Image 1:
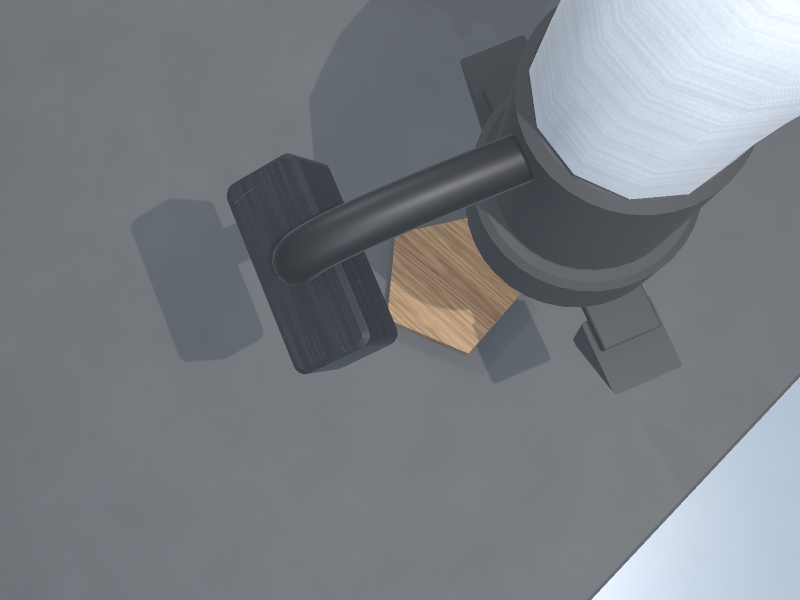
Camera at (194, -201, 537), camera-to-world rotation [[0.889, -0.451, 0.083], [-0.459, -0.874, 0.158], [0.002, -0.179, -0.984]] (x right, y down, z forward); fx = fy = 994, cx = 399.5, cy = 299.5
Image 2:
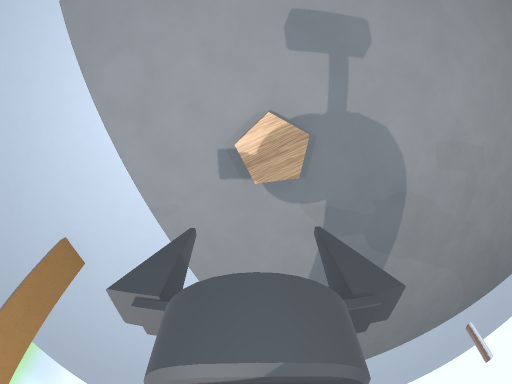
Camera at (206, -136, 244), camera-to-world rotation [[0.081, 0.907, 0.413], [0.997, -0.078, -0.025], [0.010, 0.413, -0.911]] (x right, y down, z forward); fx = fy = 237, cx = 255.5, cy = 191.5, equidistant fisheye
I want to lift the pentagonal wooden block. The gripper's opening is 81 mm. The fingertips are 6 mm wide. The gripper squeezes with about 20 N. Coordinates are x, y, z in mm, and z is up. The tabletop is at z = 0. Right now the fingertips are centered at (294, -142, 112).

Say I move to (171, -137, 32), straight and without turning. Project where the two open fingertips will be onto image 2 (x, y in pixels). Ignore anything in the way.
(202, 55) and (295, 54)

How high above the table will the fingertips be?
32 mm

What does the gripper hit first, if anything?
Nothing

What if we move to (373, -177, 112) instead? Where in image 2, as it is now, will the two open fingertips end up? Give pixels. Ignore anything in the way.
(179, 304) and (269, 306)

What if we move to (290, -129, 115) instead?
(213, 227) and (334, 224)

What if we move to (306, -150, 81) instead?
(197, 223) and (296, 222)

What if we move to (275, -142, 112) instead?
(190, 207) and (315, 205)

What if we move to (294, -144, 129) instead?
(187, 246) and (316, 244)

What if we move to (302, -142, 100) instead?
(201, 231) and (310, 230)

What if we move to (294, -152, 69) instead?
(194, 204) and (291, 203)

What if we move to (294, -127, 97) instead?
(219, 218) and (329, 216)
